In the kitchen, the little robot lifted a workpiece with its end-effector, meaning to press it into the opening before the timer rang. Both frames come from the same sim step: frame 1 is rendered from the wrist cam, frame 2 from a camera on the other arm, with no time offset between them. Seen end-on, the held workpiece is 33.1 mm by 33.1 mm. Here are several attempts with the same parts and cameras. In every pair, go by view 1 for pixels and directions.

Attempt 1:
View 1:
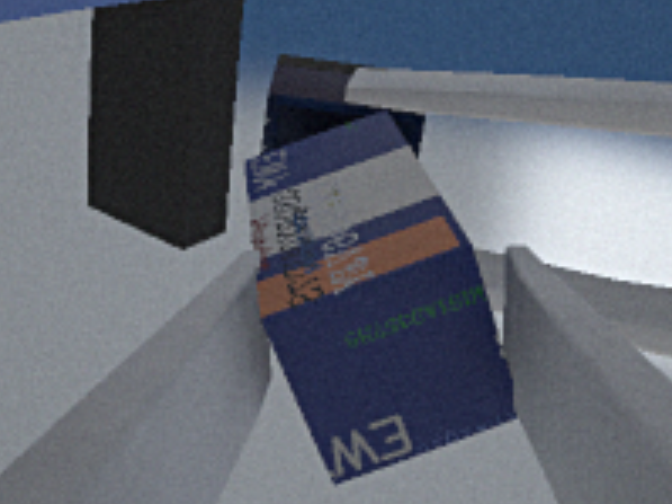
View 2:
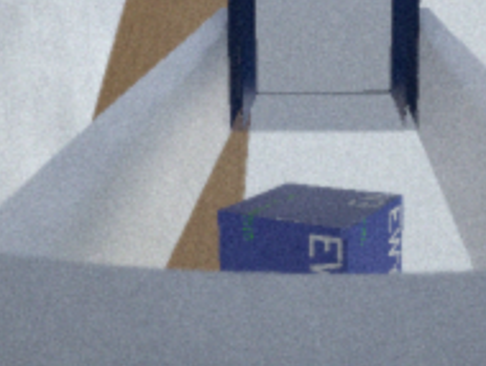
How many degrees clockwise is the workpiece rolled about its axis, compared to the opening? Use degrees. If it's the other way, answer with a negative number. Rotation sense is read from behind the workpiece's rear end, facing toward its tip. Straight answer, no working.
-26

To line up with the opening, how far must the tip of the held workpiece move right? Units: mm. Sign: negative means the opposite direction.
0

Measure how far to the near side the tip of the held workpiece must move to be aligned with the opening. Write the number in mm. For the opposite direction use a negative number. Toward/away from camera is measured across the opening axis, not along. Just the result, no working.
-3

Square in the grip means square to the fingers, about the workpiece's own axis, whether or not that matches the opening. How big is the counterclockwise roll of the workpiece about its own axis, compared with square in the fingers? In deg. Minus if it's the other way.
16

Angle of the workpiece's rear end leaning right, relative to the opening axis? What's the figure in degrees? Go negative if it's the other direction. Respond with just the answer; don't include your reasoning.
7

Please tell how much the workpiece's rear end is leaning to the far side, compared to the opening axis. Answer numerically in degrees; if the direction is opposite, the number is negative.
1
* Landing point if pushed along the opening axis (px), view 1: (337, 169)

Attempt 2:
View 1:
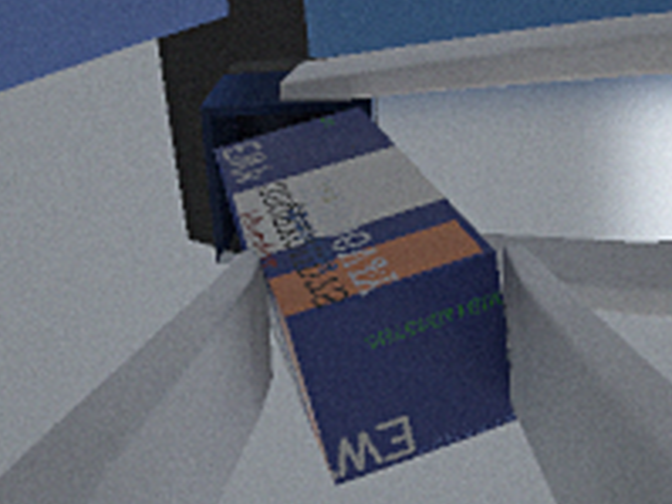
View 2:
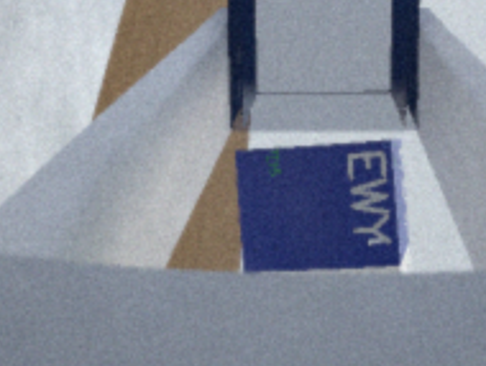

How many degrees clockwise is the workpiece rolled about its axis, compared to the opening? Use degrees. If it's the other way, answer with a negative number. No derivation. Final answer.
-9

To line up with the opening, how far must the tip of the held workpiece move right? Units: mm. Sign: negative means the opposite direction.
-4

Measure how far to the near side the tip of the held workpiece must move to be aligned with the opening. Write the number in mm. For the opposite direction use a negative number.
-1

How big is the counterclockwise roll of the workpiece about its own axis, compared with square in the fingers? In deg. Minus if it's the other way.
10

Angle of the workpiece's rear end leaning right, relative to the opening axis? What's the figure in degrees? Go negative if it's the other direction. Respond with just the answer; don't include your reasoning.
18
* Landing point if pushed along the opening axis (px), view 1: (306, 184)

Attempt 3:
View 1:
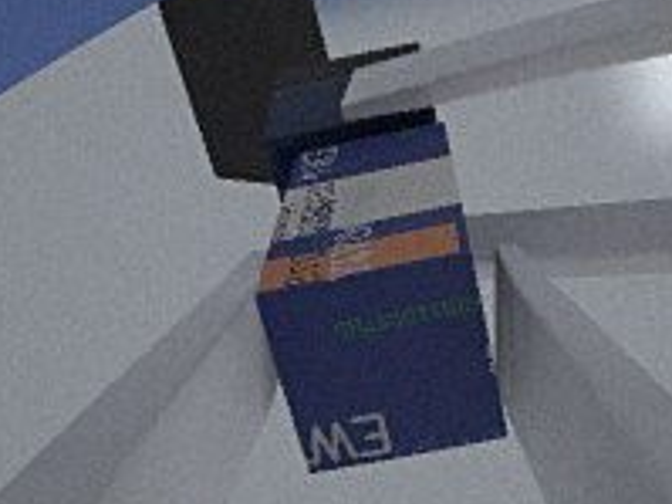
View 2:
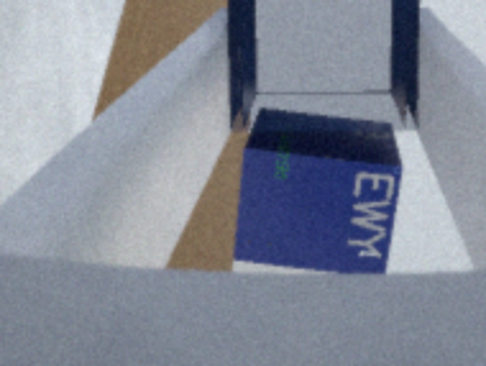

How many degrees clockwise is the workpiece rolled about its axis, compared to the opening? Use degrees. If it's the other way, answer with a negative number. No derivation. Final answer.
-1

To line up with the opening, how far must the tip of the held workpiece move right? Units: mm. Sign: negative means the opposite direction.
-5

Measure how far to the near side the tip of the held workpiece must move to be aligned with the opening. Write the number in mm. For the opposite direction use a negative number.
-1

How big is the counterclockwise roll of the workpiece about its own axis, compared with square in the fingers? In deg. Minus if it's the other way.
11

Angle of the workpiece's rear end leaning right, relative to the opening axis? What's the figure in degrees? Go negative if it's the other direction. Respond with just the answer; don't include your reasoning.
-2

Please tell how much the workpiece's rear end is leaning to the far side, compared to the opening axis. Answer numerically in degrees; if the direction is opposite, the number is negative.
-7
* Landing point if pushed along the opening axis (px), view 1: (386, 196)
